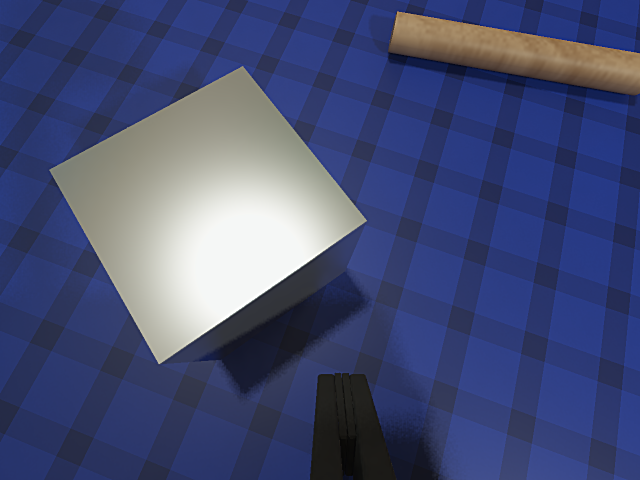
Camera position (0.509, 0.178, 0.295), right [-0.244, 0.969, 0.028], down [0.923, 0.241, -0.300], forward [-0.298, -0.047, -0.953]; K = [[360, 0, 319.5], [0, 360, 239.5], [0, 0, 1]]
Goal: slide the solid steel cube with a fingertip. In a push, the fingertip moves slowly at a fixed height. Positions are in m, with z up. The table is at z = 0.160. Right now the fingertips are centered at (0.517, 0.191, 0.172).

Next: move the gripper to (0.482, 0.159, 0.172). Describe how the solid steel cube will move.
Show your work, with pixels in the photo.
The push goes from (340, 390) to (274, 263).
In the photo, it goes mostly up.
The center of mass is at (230, 231). Projected to the push's height, it's at (239, 246).
The push's line passes right of the center of mass.
Pushing up, right of the center of mass, turns it counterclockwise.
Answer: It slides, and turns counterclockwise by about 10° (seen from above).

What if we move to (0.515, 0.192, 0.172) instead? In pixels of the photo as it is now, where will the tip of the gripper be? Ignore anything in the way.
(344, 383)
